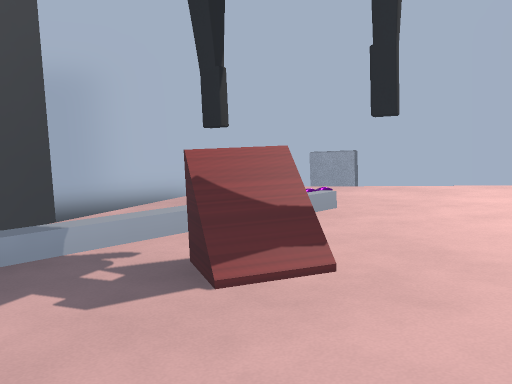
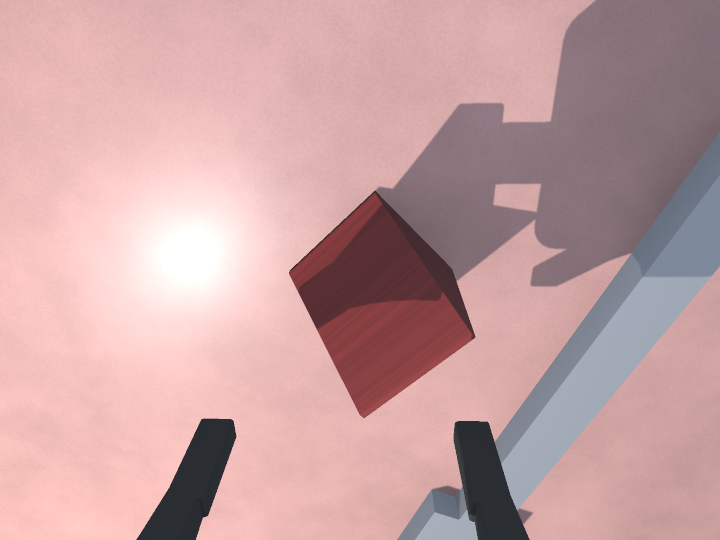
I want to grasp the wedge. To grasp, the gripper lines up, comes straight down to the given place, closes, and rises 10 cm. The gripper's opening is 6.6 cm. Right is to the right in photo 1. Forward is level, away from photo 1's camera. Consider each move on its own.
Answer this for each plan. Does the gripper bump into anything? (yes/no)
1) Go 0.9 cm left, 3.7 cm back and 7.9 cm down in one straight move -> yes
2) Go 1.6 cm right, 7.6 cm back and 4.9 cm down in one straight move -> yes
